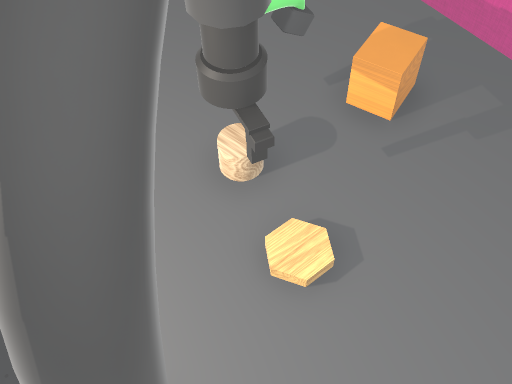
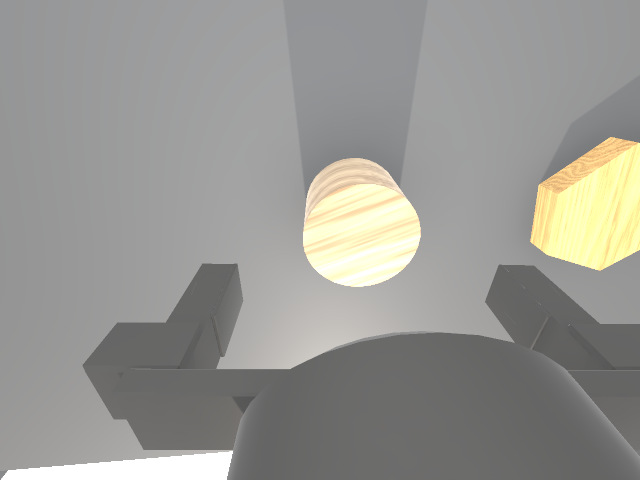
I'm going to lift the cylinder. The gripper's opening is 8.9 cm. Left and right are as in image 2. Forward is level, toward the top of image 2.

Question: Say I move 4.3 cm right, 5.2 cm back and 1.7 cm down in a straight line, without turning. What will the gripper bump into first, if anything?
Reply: Nothing
